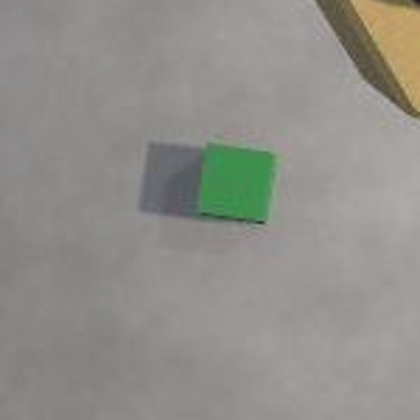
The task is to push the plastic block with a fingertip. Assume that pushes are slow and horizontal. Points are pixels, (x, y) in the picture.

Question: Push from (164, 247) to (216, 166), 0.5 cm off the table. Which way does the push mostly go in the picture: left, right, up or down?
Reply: up

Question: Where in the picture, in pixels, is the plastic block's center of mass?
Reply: (237, 184)

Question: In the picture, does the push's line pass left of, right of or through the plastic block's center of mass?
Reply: Left of it

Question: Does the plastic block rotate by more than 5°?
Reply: Yes
